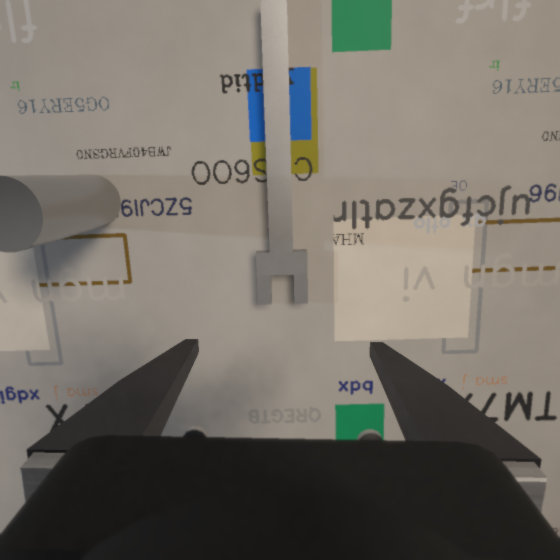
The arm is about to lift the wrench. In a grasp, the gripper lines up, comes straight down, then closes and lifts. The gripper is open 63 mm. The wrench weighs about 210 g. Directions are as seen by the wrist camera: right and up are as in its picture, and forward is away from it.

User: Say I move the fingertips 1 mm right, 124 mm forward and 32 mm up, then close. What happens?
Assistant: It's held firmly, and lifts cleanly.
